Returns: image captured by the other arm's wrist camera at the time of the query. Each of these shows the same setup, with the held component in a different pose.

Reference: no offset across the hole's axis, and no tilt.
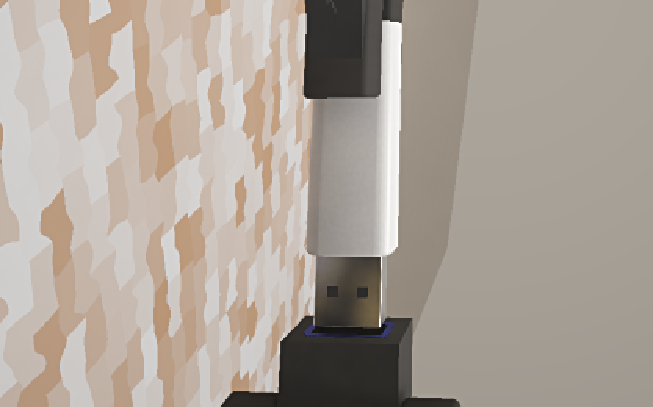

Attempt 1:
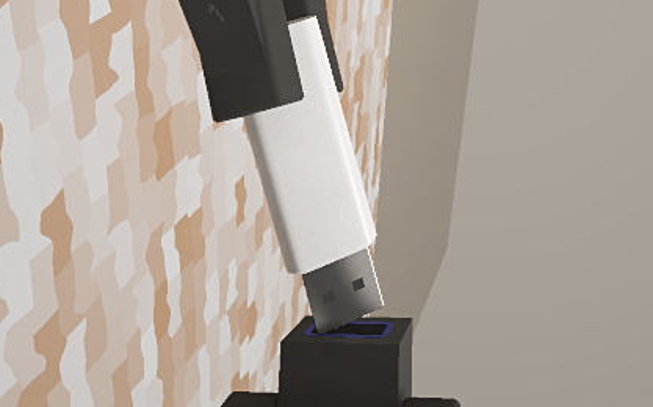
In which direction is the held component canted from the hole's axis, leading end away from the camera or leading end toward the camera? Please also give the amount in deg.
11.0 degrees away

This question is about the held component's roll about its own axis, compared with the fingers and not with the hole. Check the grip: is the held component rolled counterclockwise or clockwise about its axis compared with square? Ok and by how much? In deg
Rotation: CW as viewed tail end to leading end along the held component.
22.2 degrees counterclockwise

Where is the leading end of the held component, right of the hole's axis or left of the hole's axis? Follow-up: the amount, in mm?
0.0 mm

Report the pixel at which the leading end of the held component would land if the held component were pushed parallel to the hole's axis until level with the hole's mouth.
(349, 329)

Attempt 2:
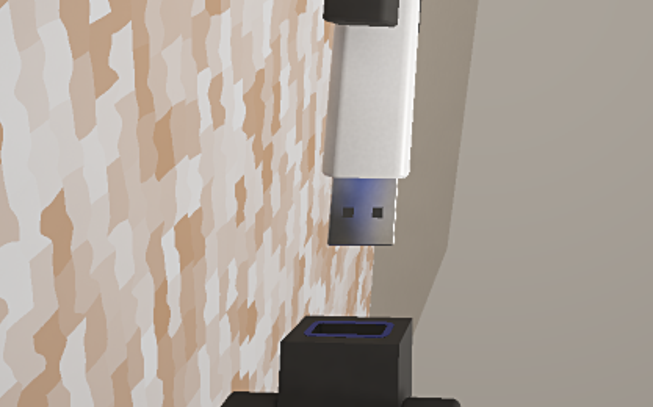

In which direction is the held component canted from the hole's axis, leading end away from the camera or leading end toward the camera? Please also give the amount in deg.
1.3 degrees away

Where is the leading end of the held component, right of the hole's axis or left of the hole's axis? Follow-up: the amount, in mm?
1.4 mm right

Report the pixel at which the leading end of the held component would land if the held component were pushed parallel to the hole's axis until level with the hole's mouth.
(357, 325)

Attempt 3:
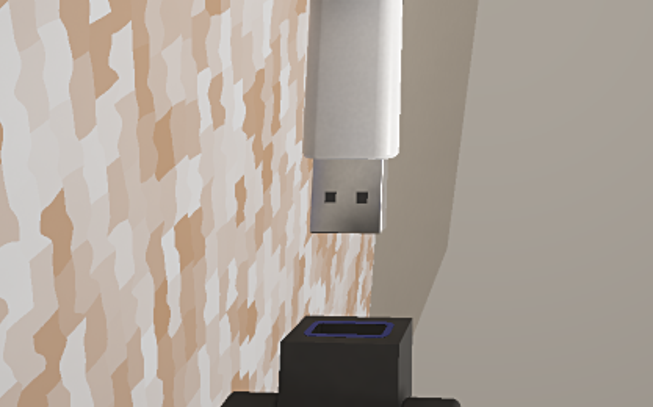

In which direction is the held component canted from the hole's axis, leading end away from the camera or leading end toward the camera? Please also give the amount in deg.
0.1 degrees away

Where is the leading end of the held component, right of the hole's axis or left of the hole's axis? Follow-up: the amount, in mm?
0.8 mm left

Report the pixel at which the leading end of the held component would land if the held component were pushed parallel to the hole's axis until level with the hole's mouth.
(344, 350)

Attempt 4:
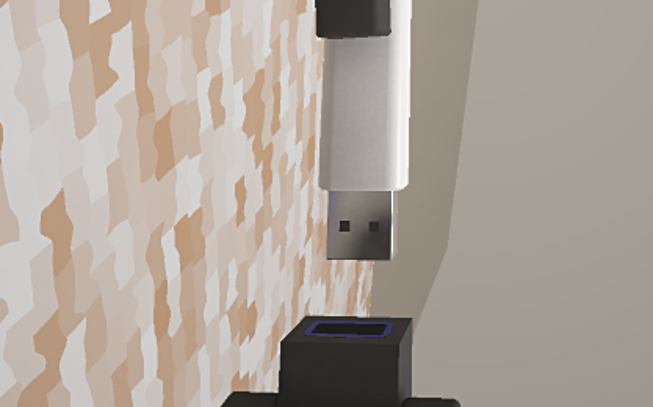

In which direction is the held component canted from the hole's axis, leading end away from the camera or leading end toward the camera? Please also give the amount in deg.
0.0 degrees

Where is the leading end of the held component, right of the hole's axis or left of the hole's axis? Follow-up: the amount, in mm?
1.7 mm right

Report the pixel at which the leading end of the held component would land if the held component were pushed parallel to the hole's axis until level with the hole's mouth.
(359, 329)

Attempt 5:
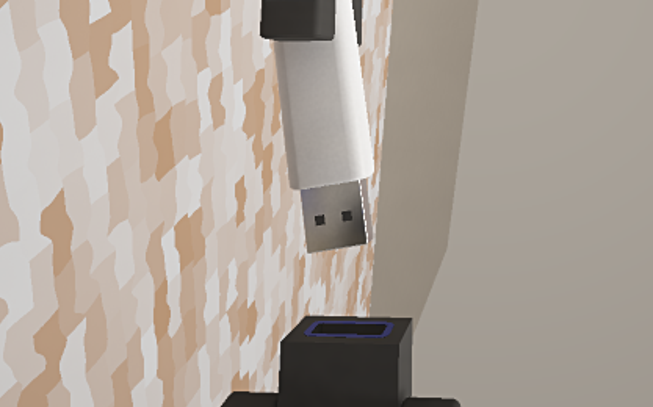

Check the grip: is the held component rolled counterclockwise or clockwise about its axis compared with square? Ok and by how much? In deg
0.3 degrees clockwise

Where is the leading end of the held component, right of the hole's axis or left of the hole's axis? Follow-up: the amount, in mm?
2.1 mm left

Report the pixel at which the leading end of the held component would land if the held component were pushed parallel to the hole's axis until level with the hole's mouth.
(338, 315)

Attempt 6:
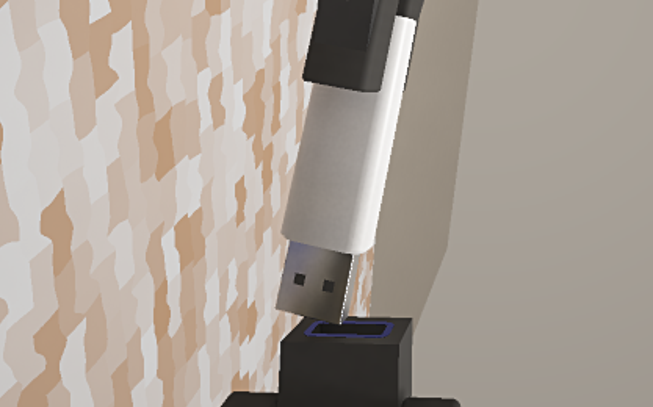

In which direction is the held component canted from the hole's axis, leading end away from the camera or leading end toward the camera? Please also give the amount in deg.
2.9 degrees away

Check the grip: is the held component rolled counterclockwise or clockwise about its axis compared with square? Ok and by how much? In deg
0.0 degrees

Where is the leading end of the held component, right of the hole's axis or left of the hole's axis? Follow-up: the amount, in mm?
6.7 mm left

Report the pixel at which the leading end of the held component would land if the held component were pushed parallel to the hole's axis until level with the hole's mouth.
(310, 335)

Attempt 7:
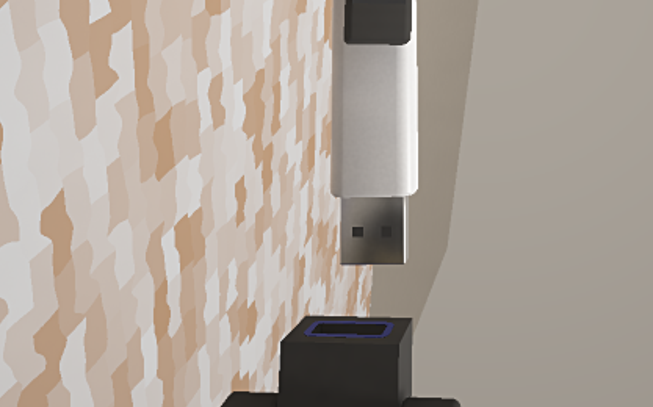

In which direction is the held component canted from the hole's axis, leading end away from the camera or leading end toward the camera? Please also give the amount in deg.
0.1 degrees away

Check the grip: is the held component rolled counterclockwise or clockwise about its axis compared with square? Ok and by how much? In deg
14.9 degrees clockwise

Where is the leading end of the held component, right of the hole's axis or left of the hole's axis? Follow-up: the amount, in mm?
4.1 mm right

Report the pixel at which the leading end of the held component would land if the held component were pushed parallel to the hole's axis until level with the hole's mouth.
(373, 324)
